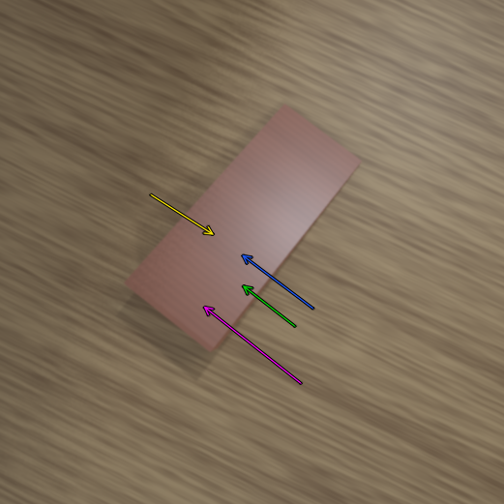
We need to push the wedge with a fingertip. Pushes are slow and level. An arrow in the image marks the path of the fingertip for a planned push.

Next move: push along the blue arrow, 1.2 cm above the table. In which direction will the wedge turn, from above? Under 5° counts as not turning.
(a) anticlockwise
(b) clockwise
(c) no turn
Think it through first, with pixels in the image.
The push goes from (313, 308) to (243, 255).
In the image, it goes mostly left.
The center of mass is at (231, 244).
The push's line passes through the center of mass.
Pushing left, through the center of mass, slides it with almost no turn.
Answer: c
